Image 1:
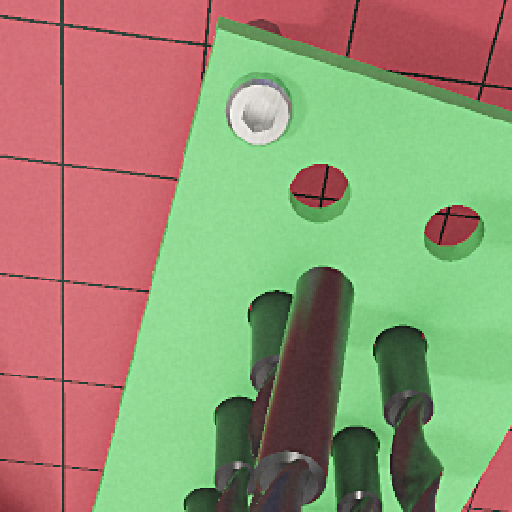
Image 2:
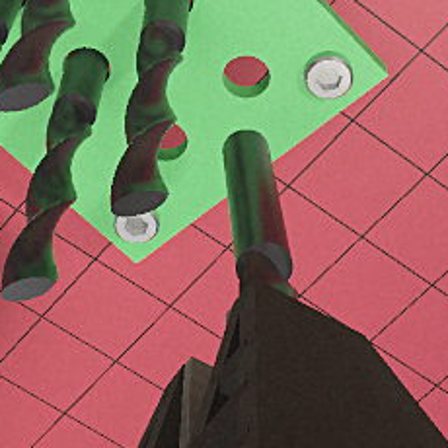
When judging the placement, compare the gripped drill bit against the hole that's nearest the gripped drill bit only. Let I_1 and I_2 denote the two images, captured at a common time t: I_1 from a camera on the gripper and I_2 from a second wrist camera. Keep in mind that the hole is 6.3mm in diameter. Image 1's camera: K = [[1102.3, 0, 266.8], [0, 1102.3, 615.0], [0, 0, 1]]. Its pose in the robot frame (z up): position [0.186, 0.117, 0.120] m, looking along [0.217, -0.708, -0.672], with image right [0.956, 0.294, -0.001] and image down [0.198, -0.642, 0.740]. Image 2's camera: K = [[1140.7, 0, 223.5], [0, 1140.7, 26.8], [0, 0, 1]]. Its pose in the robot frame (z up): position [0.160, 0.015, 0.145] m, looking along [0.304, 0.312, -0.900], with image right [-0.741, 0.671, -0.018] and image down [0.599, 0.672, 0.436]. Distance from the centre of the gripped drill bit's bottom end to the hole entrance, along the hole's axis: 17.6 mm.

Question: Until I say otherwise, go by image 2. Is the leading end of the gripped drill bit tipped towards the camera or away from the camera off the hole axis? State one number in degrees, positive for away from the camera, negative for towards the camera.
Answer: +7
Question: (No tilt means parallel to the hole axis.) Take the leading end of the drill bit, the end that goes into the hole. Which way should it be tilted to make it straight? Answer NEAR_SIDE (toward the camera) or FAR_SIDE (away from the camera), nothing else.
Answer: NEAR_SIDE
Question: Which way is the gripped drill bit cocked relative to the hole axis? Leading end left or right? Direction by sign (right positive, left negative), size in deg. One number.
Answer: -4
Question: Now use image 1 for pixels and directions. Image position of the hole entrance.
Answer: (319, 193)
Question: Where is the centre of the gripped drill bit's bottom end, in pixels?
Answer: (324, 290)
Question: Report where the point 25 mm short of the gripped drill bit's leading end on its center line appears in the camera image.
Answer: (291, 470)
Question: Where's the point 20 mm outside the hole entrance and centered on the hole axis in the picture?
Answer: (326, 303)
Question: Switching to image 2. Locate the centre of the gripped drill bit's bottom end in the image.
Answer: (245, 148)
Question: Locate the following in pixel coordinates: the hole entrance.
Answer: (246, 77)
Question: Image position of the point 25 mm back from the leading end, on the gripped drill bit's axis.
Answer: (263, 262)
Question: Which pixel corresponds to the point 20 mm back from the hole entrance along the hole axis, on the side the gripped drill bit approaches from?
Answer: (246, 160)
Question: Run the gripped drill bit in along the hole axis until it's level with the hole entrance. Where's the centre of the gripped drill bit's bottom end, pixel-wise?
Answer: (245, 76)
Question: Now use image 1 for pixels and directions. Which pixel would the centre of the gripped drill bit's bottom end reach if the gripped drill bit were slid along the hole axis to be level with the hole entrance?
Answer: (319, 195)
